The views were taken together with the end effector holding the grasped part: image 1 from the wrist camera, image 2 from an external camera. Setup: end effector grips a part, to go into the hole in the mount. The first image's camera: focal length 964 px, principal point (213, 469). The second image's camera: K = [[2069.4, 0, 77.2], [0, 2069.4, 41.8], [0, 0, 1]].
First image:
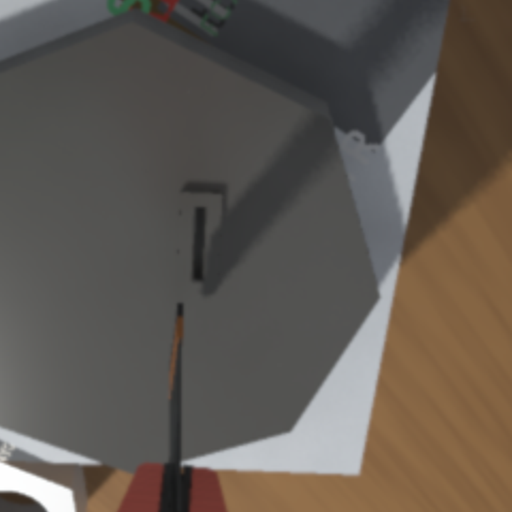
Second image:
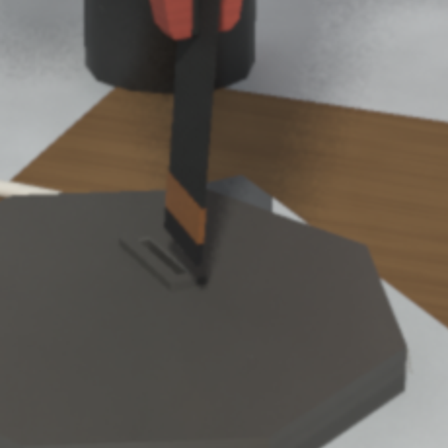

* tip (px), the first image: (176, 334)
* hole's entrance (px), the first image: (199, 245)
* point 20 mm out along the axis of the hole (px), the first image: (197, 304)
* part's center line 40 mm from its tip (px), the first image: (174, 495)
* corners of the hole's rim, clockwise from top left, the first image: (195, 207), (206, 208), (202, 281), (192, 280)
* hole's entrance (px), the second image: (163, 255)
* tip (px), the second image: (182, 246)
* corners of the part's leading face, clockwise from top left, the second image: (163, 227), (169, 226), (201, 265), (196, 266)
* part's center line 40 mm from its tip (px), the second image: (199, 13)
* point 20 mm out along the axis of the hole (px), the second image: (163, 144)
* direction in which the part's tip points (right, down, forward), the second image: [-0.04, 0.92, 0.40]
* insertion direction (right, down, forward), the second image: [0.01, 0.94, 0.35]
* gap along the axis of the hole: 8.3 mm
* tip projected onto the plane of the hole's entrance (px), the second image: (182, 292)
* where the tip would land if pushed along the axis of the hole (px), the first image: (177, 309)
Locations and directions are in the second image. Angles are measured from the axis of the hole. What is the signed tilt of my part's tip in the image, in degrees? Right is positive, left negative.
-3°
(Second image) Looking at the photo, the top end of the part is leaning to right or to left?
right
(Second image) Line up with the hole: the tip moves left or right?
left
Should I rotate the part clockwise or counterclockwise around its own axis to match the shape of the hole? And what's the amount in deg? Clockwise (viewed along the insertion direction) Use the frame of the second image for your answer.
counterclockwise, 5°
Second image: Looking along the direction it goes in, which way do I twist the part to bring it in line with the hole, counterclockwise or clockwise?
Twist it 5° counterclockwise.
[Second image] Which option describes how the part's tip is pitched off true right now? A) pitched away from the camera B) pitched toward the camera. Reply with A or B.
A
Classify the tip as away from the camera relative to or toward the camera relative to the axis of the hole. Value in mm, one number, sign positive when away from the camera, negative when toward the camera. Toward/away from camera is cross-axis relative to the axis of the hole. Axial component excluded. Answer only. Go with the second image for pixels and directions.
-13.3
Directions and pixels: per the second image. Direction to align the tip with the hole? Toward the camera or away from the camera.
away
